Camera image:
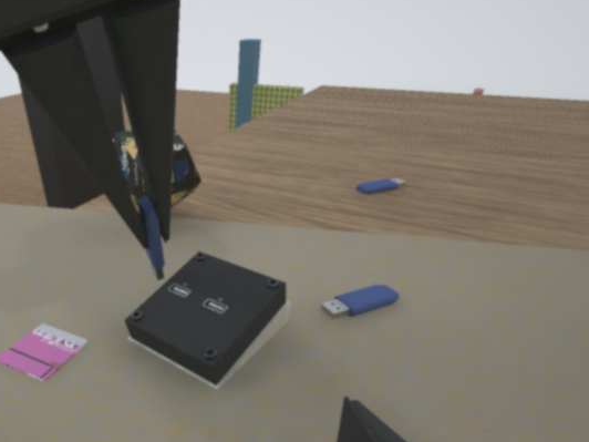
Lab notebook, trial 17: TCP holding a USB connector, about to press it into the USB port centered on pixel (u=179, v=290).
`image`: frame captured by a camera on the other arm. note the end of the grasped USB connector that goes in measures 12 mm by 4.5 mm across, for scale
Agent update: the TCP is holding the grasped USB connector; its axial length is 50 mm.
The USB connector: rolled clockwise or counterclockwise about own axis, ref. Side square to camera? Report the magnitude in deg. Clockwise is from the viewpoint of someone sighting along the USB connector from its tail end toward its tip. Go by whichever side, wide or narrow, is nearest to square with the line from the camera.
counterclockwise, 12°

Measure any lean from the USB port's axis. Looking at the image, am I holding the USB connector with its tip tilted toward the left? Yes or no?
Yes

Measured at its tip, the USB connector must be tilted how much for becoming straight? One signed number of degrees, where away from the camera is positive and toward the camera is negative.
-6°

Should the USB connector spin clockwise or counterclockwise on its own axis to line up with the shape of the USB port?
counterclockwise

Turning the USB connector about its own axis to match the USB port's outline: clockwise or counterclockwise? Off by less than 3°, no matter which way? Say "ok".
counterclockwise

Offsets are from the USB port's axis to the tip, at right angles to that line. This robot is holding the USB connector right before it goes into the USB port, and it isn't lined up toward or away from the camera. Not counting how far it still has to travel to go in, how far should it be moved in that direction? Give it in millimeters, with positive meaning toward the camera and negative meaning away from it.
+17.3 mm

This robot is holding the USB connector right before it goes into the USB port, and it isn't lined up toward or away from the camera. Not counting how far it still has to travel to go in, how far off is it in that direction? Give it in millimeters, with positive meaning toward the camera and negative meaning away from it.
-17.3 mm

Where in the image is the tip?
[157, 273]

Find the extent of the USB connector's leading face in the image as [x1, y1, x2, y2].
[151, 265, 164, 280]

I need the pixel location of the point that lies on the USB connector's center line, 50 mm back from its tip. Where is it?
[146, 205]

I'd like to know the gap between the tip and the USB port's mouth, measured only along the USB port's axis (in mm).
2.5 mm

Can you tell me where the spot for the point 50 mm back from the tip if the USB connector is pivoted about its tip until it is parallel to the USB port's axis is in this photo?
[138, 200]

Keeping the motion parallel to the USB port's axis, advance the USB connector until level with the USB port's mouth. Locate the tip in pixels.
[158, 276]

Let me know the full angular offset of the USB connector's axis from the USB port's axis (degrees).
8°
